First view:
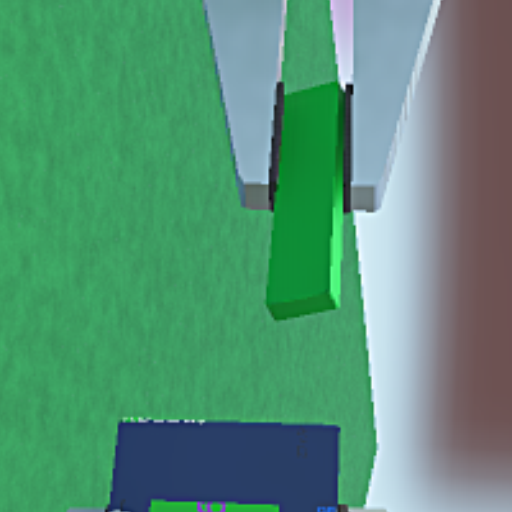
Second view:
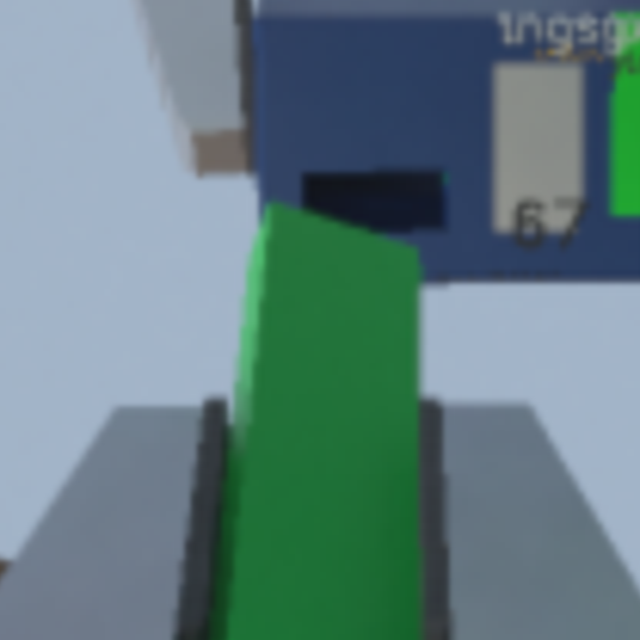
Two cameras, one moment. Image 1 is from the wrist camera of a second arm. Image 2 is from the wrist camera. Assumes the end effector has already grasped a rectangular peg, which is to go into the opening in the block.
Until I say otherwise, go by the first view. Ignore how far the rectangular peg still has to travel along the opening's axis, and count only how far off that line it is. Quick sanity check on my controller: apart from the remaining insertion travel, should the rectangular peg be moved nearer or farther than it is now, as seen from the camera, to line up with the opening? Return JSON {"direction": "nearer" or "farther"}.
{"direction": "farther"}
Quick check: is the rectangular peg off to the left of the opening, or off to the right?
It's off to the right.
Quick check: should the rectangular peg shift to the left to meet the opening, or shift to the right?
It should shift to the left.
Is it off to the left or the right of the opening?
right
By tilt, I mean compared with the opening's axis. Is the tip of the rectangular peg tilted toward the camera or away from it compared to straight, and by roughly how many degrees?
Toward the camera, 11°
